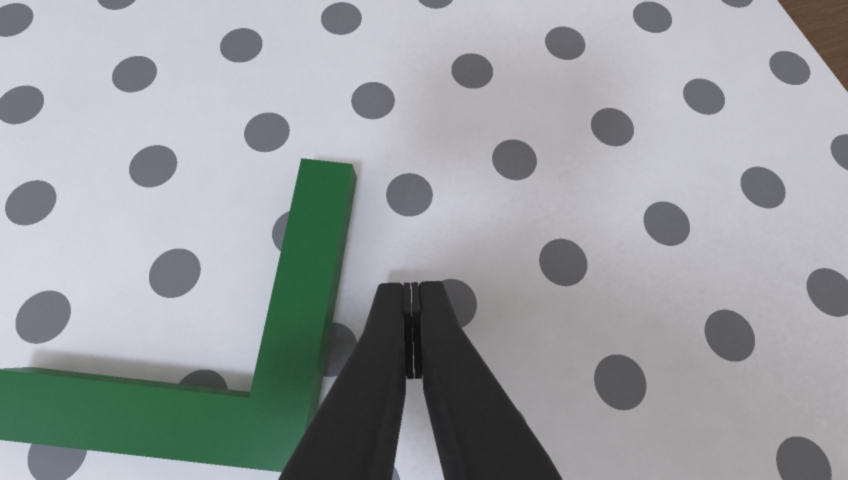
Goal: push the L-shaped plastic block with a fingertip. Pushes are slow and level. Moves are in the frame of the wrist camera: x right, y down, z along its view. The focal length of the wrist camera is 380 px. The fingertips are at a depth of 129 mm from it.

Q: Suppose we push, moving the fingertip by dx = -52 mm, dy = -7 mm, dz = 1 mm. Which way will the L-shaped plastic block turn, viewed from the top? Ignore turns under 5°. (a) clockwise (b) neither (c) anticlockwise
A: c

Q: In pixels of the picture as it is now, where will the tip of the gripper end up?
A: [257, 290]

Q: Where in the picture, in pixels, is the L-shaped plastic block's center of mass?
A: [229, 347]

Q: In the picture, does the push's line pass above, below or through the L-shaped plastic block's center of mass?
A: Above it
